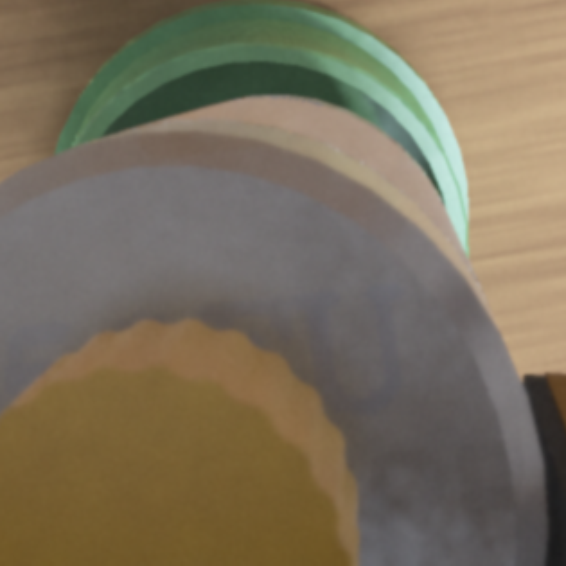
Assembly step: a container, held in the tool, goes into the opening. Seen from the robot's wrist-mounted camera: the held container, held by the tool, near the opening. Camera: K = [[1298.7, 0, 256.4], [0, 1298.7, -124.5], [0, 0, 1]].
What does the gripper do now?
Tilt the container's tail end 5° right and 14° away from the camera, pivoting on its leading end. Move the container 3 mm left. Then push it straight in.
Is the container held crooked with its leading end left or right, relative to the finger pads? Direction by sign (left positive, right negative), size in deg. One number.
-6
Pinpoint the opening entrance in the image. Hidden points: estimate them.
x=256, y=251
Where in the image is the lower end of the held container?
x=277, y=279
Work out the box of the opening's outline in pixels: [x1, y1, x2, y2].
[62, 61, 451, 435]
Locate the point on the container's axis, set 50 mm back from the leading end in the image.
x=231, y=380
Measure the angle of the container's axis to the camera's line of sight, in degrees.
10°
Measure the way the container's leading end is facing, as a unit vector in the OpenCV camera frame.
[0.09, 0.14, 0.99]
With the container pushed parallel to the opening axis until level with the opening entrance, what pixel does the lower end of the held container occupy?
x=277, y=261
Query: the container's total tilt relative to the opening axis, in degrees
15°
